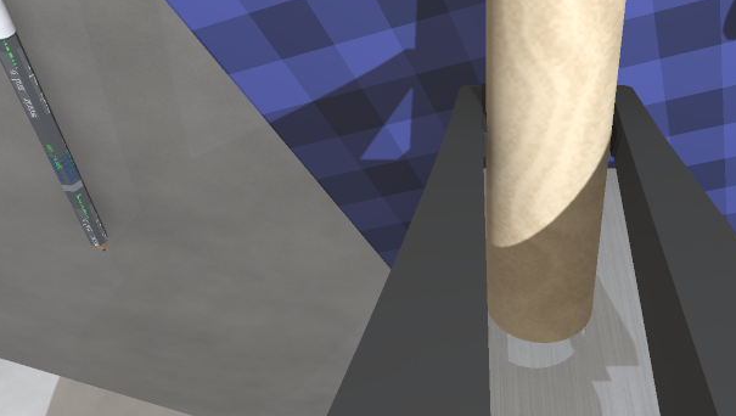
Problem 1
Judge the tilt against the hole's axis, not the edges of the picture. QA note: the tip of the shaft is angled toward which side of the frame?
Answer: Right
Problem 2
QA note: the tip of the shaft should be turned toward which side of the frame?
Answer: Left
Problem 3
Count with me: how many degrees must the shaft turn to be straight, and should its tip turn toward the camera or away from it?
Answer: 18 degrees, away from the camera.
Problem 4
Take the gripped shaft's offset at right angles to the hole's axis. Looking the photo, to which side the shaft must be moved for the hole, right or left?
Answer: Left
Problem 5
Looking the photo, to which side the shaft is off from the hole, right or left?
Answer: Right
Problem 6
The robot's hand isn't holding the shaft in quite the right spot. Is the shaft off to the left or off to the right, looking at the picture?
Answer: It's off to the right.
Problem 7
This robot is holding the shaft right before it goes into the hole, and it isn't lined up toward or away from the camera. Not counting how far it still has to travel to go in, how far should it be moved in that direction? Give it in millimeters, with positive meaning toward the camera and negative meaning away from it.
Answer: -5.9 mm
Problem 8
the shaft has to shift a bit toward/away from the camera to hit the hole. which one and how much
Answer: away, 5.9 mm
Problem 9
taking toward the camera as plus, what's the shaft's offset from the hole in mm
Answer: +5.9 mm
